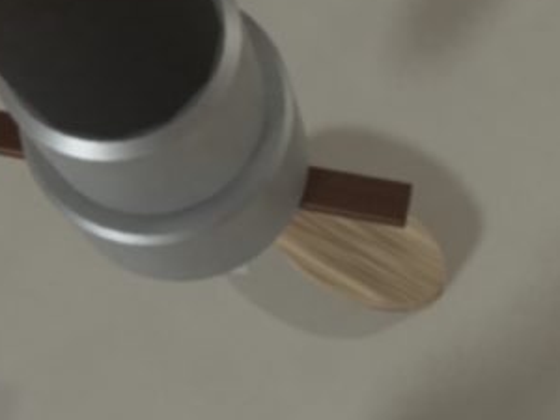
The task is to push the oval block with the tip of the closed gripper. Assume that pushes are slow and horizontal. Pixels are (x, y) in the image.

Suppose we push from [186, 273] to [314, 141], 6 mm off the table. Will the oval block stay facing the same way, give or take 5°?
No.
